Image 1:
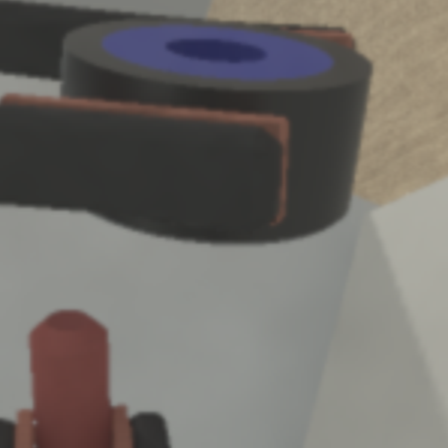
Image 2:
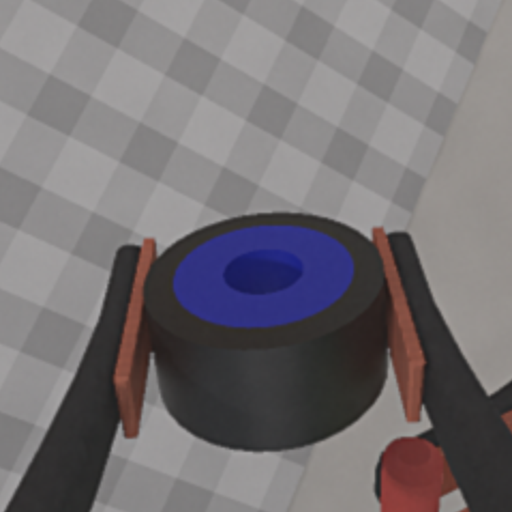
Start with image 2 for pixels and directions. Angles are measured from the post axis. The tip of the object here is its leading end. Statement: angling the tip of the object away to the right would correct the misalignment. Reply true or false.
false
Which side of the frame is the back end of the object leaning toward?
Left
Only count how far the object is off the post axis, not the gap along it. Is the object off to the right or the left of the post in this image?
The left
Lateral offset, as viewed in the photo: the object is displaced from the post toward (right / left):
Left
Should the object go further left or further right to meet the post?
right
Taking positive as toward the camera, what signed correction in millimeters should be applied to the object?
+6.6 mm
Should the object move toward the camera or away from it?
toward
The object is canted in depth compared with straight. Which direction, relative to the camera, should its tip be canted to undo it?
Away from the camera
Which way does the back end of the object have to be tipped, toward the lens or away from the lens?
Toward the lens
